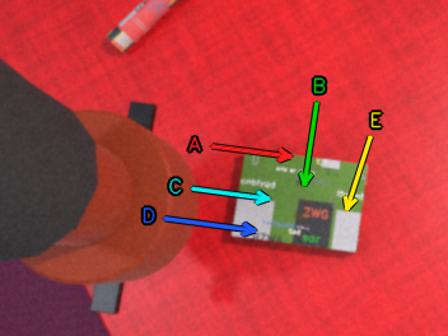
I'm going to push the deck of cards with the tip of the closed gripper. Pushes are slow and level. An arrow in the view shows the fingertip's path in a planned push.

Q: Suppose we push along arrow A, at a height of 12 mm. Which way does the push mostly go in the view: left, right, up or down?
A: right

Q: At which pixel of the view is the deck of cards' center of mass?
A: (301, 201)

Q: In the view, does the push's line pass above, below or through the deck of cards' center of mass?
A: Above it

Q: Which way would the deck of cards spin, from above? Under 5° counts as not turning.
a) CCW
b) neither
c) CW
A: c
